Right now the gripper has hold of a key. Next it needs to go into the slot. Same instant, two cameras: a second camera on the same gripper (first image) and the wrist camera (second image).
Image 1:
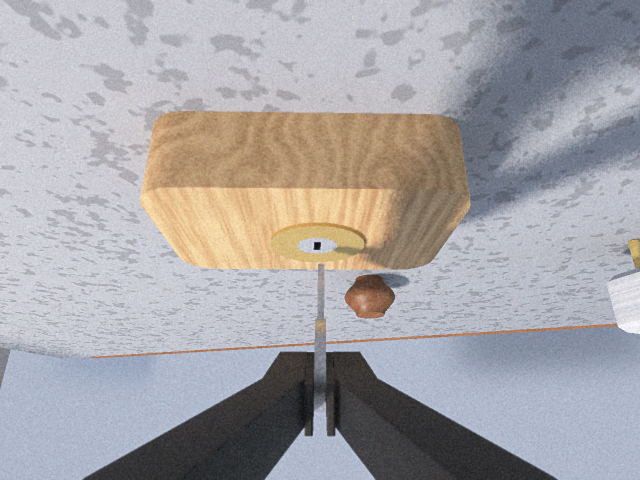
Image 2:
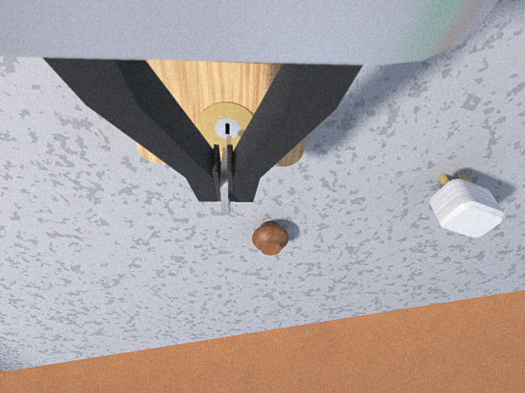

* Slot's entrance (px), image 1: (317, 245)
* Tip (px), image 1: (321, 264)
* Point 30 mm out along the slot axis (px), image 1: (317, 340)
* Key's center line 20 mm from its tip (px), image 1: (320, 328)
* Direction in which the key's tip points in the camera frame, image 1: [0.01, -0.93, 0.38]
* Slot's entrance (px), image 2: (227, 128)
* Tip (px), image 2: (229, 137)
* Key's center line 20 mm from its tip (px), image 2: (227, 164)
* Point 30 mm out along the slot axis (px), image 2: (224, 168)
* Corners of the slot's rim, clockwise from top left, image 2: (224, 122), (229, 123), (229, 134), (225, 134)
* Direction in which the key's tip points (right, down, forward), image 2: [-0.02, -0.73, 0.68]
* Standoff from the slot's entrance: 6.1 mm
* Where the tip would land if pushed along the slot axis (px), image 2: (229, 130)
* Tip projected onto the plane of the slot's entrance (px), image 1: (321, 246)
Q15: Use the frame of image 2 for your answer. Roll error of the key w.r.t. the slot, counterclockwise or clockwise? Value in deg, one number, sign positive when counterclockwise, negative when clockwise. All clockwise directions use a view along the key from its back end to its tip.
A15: 1.2
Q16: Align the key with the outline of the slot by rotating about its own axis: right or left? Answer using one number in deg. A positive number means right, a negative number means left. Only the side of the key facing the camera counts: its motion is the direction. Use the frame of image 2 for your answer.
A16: 1.2
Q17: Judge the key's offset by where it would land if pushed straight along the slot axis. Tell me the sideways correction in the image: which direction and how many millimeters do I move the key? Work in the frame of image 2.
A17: Left, 1.3 mm
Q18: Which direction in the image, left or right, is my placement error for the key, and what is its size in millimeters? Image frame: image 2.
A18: Right, 1.3 mm
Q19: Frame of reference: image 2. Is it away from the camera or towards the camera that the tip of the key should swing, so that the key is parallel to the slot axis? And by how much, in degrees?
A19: 1.1° away
